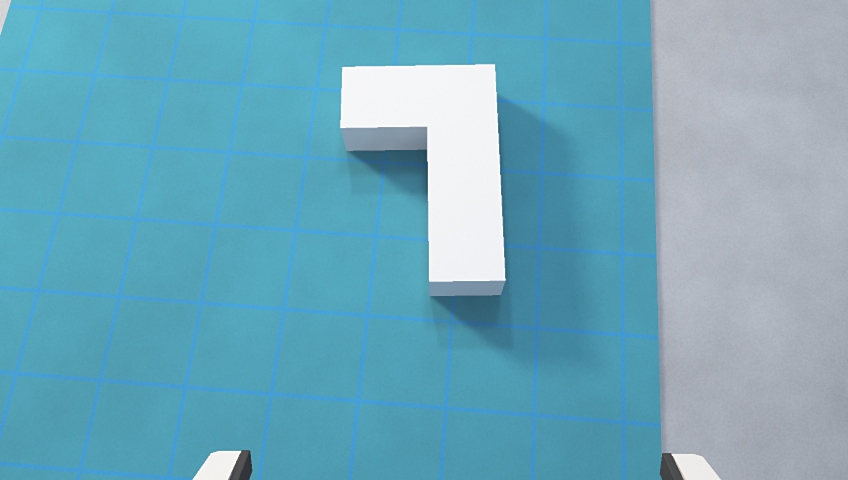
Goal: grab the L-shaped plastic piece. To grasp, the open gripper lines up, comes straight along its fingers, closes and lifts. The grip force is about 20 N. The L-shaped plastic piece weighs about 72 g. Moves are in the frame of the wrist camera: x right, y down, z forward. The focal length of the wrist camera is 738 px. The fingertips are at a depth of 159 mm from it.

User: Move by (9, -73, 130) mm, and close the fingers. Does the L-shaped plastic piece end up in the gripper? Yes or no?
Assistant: No

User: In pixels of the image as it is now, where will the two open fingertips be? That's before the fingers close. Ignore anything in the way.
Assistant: (353, 175) and (577, 175)

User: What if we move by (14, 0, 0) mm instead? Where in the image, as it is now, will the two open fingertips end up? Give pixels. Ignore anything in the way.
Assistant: (318, 459) and (727, 462)
